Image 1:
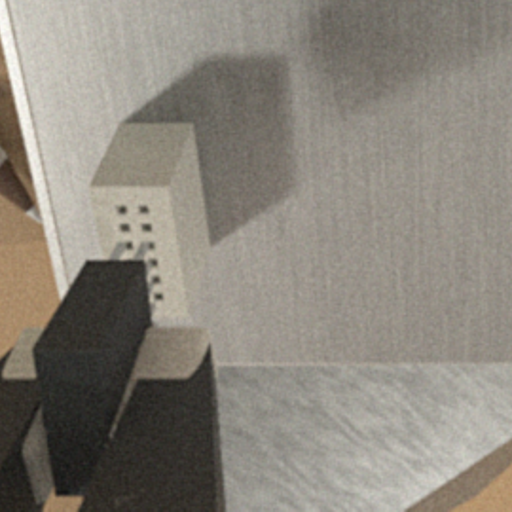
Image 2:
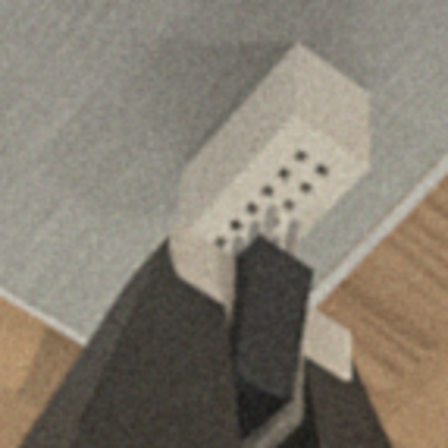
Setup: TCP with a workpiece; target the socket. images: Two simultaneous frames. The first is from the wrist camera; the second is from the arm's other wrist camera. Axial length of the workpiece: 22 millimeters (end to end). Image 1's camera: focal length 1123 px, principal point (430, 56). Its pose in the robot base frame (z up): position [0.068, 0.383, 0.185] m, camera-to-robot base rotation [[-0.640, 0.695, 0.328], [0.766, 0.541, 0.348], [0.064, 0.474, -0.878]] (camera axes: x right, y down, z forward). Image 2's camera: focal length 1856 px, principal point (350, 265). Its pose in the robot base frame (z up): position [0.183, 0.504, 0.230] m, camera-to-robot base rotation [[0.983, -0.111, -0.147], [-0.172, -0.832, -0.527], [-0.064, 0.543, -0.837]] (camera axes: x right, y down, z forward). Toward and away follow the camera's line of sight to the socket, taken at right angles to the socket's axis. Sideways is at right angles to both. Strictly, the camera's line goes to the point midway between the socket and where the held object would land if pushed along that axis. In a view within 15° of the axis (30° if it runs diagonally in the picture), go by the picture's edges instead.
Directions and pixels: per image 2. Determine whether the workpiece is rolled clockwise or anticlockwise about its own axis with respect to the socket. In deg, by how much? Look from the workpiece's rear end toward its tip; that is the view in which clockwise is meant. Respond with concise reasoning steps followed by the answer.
Across its tip, its midline runs from (228, 244) to (256, 262)
Matched to the socket, that would run from (228, 244) to (256, 262)
So it's rolled about 0°
Answer: 0 degrees
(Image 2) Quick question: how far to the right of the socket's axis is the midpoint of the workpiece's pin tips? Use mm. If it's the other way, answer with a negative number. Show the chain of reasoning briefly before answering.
Tip at (242, 253), socket at (270, 207)
Gap along the axis ≈ 8.3 mm
Pushed straight in, it lands at (246, 202)
Its miss has a component of 24.0 px to the left
Scale that way ≈ 10.42 px/mm
Offset = 24.0 / 10.42 = 2.3 mm
Answer: -2.3
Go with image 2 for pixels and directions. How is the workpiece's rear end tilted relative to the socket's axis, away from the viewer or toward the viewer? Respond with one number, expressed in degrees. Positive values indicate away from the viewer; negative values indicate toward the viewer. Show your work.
If it were straight, the workpiece would be seen about 36° from end-on
It's seen about 43° from end-on
Its rear end leans 43 - 36 = 7° away from the viewer, so its tip points toward the viewer
Answer: 7
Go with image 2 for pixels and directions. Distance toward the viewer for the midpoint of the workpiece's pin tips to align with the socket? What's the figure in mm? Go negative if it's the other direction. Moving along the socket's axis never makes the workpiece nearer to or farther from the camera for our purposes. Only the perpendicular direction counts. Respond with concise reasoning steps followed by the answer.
Image 2: tip at (242, 253), socket at (270, 207)
Image 1: tip at (139, 295), socket at (140, 254)
Let g be the gap along the axis, d the offset away from image 2's camera, and s the offset to the right in image 2
s ≈ -2.3 mm
In image 2 it looks 4.3 mm out along the axis: 0.56 g + 0.83 d + 0.01 s = 4.3
In image 1 it looks 4.1 mm out along the axis: 0.66 g - 0.4 d + 0.64 s = 4.1
Solving: g = 8.2 mm, d = -0.3 mm
Answer: -0.3
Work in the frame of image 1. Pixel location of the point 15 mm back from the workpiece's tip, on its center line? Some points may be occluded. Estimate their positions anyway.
(99, 378)
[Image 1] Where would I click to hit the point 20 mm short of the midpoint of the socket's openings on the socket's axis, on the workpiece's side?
(92, 379)
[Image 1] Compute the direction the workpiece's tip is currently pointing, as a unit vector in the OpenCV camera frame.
[0.02, -0.34, 0.94]
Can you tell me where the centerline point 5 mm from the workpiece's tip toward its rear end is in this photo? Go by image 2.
(234, 290)
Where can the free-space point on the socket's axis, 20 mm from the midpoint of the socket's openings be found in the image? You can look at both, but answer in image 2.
(262, 337)
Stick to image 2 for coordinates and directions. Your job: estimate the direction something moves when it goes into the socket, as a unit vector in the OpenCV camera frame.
[0.00, -0.59, 0.81]
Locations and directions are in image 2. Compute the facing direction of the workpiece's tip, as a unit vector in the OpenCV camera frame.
[0.09, -0.67, 0.73]
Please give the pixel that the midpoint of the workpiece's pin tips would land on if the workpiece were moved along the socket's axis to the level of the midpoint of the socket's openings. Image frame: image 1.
(157, 248)
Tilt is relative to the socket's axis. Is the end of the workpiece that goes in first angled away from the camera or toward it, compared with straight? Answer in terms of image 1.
away
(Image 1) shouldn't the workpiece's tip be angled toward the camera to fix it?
yes
